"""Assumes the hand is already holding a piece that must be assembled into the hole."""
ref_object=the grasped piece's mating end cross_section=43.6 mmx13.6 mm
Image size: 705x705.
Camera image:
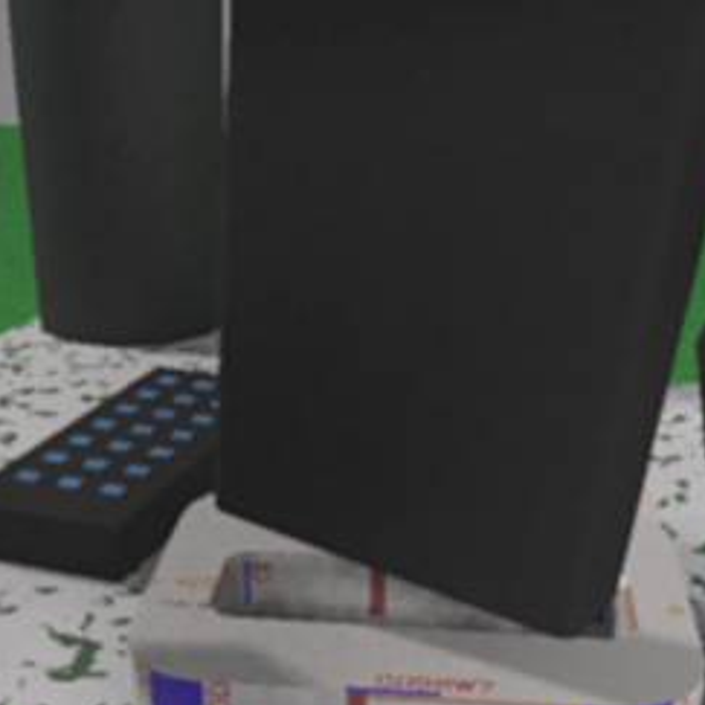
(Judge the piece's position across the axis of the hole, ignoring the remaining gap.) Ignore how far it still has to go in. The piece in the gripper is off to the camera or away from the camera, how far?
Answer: To the camera, 3 mm.
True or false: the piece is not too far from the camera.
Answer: True
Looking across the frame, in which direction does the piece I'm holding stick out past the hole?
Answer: To the left.
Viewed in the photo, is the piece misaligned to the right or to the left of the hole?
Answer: Left
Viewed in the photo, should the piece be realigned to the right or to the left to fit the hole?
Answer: Right
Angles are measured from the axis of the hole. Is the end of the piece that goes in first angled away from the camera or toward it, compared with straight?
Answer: away
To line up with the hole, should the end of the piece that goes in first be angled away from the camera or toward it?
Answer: toward
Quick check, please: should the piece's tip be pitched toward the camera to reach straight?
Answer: Yes
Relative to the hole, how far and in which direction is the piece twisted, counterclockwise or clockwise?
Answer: It's twisted 26° clockwise.
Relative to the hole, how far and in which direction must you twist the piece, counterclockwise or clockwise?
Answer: Twist it 26° counterclockwise.
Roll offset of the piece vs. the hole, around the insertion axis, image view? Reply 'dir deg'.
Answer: cw 26
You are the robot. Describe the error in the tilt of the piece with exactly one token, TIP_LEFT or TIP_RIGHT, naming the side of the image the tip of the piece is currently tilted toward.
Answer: TIP_LEFT
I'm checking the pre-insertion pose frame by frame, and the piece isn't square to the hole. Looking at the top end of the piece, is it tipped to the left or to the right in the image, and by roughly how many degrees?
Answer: To the right, about 4°
